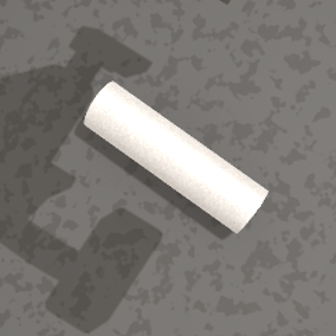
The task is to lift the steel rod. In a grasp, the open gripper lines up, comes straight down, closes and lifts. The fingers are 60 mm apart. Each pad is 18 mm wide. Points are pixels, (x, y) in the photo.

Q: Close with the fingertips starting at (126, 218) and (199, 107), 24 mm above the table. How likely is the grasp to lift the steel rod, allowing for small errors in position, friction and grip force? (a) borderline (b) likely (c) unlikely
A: c
